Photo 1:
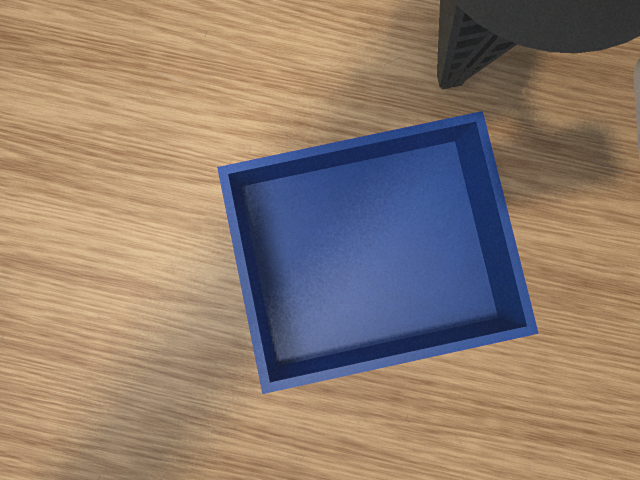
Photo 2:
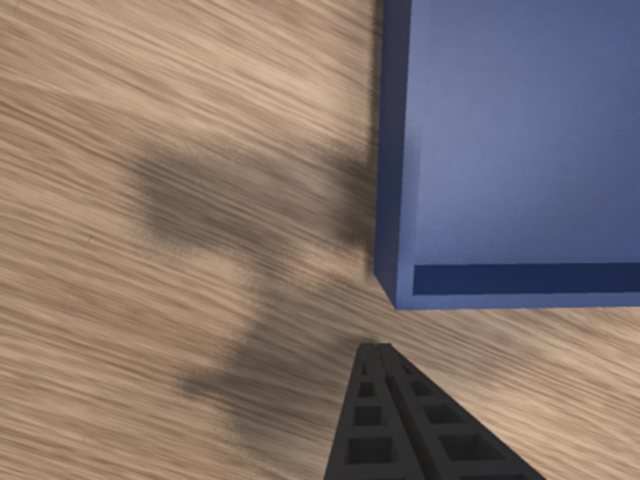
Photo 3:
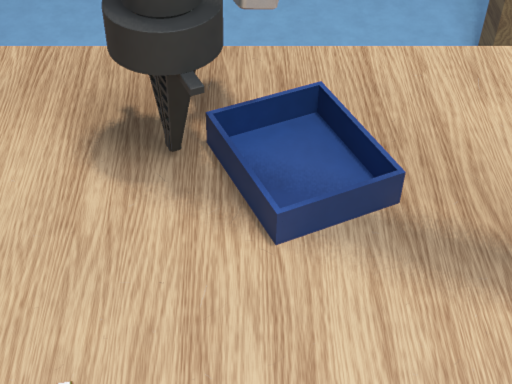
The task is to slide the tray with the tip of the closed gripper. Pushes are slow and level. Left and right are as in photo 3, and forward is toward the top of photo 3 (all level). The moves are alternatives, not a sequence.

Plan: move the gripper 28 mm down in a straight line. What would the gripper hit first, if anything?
The table

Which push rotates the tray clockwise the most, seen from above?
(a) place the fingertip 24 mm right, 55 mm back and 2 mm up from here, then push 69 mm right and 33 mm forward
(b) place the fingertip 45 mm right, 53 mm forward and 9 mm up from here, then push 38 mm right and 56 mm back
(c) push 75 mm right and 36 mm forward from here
(c)

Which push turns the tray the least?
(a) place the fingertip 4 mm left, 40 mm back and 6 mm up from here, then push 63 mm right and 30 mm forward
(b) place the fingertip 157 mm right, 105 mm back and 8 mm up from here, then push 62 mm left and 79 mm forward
(b)

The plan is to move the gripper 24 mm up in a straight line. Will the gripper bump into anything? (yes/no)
no

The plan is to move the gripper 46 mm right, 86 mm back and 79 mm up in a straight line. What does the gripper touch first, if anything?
Nothing

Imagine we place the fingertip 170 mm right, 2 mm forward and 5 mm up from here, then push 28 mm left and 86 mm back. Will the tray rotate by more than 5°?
Yes.

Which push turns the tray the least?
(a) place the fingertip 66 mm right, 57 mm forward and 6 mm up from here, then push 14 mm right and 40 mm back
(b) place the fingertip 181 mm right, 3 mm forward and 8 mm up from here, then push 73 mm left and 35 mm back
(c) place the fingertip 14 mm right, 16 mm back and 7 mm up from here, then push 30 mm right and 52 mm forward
(a)
